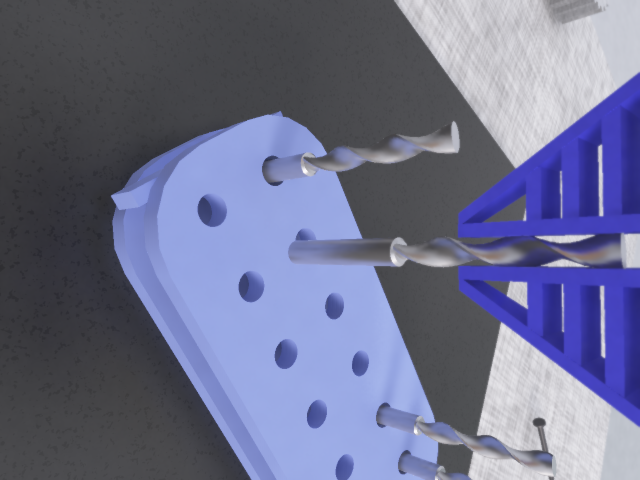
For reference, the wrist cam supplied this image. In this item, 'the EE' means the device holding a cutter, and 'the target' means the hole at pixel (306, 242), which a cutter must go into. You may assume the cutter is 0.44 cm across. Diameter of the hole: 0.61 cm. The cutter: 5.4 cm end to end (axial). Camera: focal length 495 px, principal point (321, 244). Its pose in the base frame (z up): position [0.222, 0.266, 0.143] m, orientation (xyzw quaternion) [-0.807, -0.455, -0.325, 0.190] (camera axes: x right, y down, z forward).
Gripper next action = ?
Shift the cutter 2.0 mm toward the top of the picture and 9.6 mm to the far side. Then slide it straight in.
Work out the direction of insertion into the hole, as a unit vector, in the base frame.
[0.00, 0.00, -1.00]
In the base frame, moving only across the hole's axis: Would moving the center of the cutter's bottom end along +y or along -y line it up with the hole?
+y
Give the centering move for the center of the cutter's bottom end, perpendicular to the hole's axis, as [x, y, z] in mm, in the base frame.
[3.1, 9.3, 0.0]
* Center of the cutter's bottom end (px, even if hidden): (295, 252)
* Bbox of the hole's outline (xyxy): [295, 227, 316, 256]
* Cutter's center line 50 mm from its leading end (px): (581, 250)
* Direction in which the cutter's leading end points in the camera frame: [-0.70, 0.02, 0.72]
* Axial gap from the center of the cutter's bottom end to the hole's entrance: 7.5 mm
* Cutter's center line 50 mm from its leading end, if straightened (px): (581, 252)
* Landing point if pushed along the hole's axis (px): (270, 252)
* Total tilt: 0°
